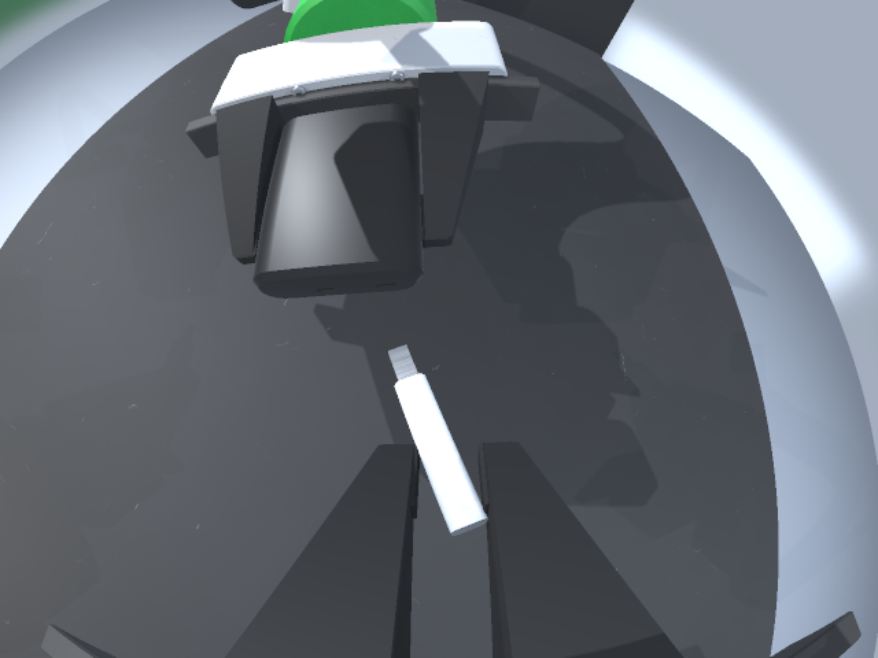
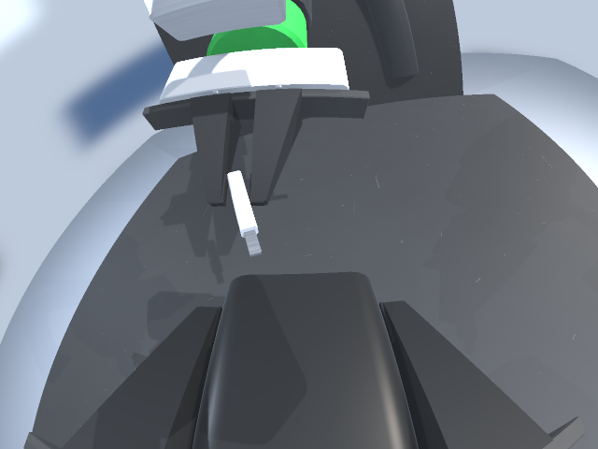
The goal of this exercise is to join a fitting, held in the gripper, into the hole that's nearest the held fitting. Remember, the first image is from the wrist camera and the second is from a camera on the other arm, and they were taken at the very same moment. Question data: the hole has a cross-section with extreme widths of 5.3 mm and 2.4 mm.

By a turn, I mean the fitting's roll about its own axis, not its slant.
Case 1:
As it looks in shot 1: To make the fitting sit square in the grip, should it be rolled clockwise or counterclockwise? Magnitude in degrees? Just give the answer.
clockwise, 4.6°
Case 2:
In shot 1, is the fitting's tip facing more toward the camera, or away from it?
away
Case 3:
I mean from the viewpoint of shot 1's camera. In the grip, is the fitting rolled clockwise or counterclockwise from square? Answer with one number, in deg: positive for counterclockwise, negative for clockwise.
4.6
